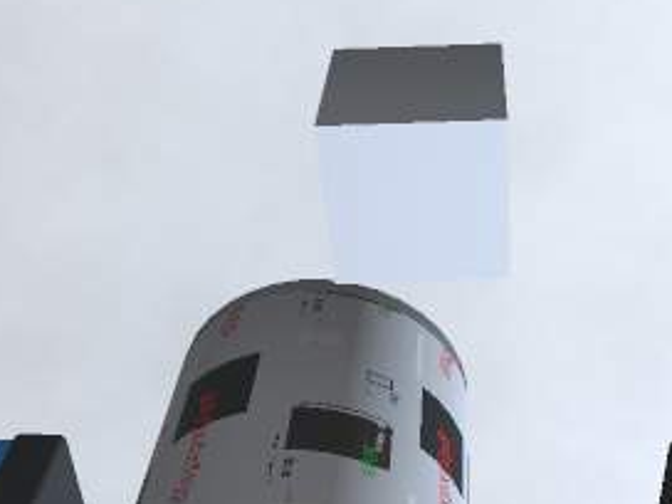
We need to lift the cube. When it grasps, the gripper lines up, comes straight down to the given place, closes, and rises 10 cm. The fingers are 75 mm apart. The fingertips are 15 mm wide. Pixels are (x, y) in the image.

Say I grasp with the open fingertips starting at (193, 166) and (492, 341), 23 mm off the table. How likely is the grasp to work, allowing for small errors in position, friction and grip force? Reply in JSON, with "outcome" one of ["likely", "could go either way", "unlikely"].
{"outcome": "unlikely"}
